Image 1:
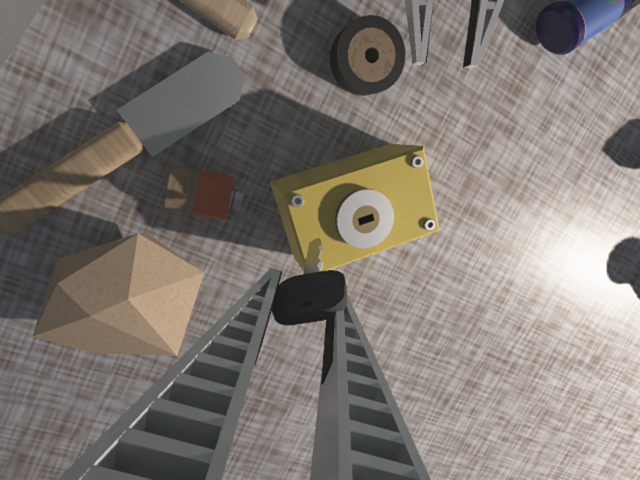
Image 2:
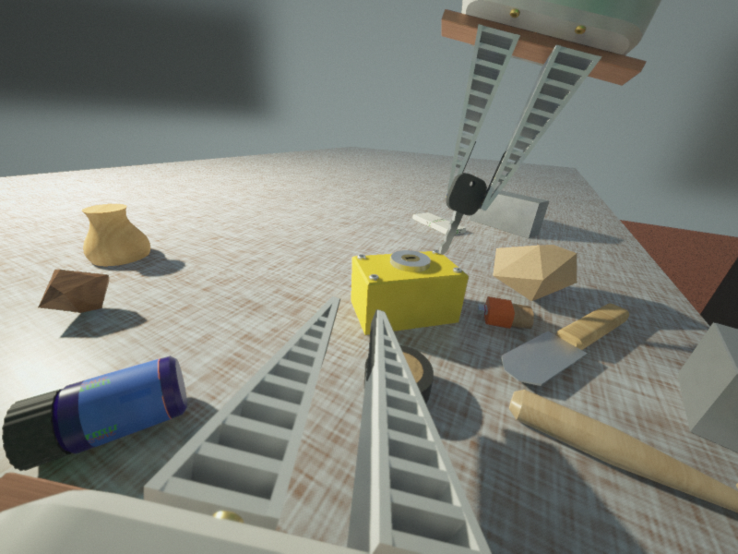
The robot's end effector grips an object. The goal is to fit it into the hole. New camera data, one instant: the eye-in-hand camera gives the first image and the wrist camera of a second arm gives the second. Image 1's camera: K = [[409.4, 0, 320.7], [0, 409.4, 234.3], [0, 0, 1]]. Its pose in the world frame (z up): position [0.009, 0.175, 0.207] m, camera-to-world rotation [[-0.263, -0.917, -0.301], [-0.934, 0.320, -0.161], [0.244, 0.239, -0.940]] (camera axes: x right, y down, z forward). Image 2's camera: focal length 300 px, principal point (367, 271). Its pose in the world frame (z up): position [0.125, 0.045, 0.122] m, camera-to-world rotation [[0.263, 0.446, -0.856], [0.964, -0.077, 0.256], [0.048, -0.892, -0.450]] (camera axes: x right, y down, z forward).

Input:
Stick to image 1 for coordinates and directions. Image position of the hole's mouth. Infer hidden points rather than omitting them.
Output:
(366, 219)
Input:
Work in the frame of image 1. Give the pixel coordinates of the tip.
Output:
(318, 241)
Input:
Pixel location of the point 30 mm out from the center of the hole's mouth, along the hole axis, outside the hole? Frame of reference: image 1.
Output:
(394, 236)
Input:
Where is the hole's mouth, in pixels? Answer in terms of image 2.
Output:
(410, 257)
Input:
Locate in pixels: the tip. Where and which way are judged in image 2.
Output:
(440, 253)
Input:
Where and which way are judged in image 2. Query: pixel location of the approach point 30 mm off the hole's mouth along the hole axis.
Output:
(415, 214)
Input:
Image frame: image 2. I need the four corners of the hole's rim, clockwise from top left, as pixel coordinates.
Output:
(404, 257), (414, 256), (416, 258), (406, 259)
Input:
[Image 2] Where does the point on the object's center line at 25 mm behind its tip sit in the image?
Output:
(455, 219)
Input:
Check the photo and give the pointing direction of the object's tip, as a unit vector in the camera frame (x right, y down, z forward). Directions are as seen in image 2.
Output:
[-0.34, 0.91, 0.25]
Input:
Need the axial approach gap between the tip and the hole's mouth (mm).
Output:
1
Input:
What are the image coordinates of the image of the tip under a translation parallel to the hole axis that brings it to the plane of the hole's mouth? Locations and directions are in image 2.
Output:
(440, 254)
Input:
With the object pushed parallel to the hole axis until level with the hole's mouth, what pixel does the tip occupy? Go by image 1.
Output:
(317, 240)
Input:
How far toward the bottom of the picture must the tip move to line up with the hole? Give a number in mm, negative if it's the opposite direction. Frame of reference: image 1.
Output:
-8
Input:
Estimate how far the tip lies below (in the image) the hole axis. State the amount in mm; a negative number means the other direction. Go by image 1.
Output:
8
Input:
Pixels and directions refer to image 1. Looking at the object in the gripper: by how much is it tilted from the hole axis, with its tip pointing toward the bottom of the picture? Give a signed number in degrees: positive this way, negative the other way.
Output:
-11
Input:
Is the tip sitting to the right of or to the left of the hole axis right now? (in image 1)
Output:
left
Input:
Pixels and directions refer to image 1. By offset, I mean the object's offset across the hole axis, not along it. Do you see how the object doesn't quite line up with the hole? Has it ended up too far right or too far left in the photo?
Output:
It's ended up too far left.
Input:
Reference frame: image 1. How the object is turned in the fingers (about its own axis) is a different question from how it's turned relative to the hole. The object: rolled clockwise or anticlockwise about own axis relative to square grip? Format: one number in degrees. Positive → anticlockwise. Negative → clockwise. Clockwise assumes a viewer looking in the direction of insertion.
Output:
31
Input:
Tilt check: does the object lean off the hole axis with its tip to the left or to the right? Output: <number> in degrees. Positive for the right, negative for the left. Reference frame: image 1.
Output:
17
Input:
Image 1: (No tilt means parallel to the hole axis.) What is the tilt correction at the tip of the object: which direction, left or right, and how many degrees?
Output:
Left, 17°
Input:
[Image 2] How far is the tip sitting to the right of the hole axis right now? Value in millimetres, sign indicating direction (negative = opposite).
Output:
20
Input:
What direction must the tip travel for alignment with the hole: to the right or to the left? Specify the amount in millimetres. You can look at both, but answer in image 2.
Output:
20 mm left
